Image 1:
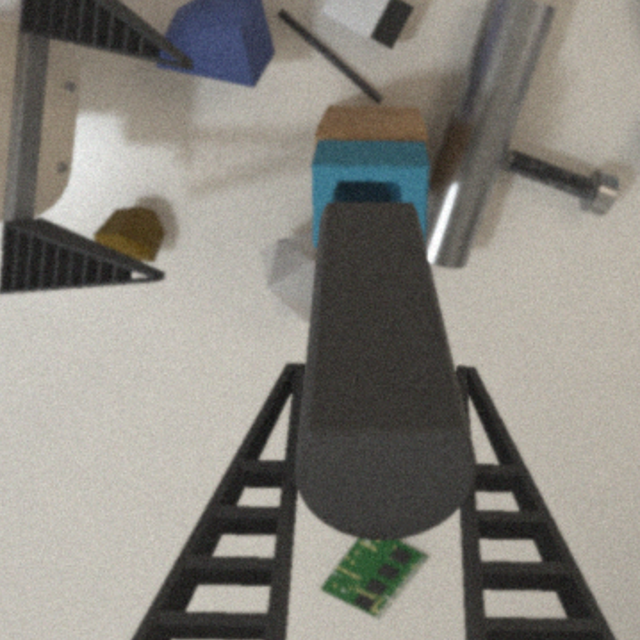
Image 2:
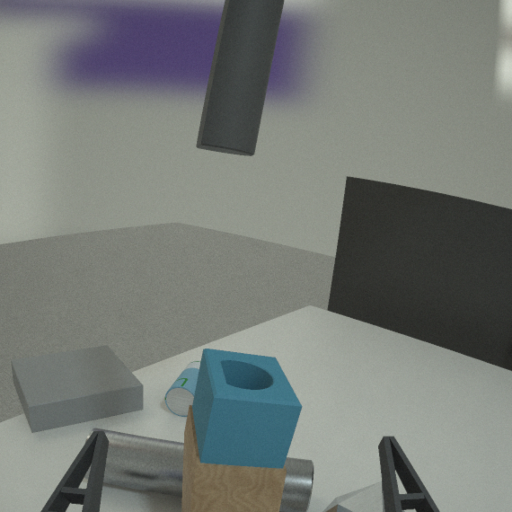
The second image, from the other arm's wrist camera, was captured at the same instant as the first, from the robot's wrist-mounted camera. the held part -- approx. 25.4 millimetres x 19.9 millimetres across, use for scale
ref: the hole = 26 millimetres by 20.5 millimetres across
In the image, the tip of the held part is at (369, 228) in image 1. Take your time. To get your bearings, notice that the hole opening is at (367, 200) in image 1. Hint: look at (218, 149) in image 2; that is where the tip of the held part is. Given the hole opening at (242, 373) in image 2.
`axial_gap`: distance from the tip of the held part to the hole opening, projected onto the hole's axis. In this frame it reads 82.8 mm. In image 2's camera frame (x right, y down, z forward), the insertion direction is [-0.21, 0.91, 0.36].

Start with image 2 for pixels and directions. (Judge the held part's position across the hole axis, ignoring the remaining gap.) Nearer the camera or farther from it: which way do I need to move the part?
Farther from it.
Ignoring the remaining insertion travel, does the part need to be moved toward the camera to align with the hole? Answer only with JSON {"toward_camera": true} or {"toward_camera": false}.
{"toward_camera": false}
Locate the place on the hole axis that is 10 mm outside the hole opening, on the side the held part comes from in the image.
(247, 350)
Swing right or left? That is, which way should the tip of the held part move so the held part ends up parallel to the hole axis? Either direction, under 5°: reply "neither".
neither
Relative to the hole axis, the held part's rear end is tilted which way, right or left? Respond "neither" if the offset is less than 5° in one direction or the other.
neither
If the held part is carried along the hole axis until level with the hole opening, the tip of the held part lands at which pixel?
(177, 363)
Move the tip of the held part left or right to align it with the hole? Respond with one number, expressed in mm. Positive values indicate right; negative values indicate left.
+26
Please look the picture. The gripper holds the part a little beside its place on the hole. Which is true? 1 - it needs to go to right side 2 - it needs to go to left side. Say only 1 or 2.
1
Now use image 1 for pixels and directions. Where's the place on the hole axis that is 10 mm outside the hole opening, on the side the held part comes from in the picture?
(367, 211)
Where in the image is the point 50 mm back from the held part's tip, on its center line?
(376, 331)
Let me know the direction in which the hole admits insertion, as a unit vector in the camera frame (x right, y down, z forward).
[0.00, -0.41, 0.91]
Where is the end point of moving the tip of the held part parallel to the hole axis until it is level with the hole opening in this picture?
(372, 132)
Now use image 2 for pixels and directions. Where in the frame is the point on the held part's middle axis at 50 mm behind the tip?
(243, 19)
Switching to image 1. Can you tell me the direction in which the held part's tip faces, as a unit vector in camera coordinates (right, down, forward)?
[-0.04, -0.38, 0.92]
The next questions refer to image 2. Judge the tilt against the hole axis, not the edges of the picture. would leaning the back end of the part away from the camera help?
no
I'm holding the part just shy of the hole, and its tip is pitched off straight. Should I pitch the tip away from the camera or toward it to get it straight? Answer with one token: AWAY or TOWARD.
AWAY
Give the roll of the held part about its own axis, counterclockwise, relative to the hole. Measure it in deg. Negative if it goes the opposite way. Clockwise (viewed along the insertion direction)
+0.2
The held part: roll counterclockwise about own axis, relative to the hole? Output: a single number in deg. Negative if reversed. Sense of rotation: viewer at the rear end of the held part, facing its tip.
+0.2
